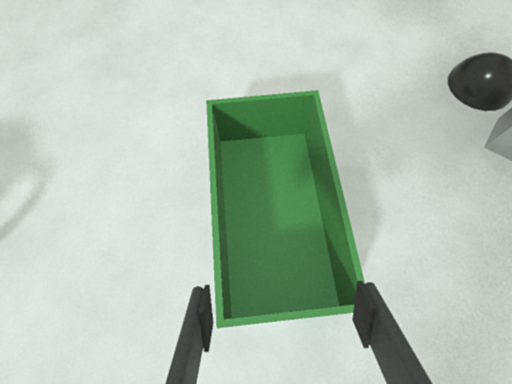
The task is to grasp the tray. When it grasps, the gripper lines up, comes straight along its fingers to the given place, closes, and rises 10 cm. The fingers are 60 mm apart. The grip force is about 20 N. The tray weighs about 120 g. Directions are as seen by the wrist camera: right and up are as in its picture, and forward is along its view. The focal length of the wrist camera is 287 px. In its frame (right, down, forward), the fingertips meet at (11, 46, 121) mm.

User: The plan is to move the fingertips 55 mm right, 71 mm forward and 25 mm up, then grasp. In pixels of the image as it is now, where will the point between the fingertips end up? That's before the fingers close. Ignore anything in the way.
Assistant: (355, 224)

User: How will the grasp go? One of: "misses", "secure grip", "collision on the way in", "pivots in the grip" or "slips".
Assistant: secure grip

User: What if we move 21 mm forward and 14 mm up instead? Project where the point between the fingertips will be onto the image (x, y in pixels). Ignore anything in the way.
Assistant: (279, 257)

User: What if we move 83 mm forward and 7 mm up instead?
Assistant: (272, 247)
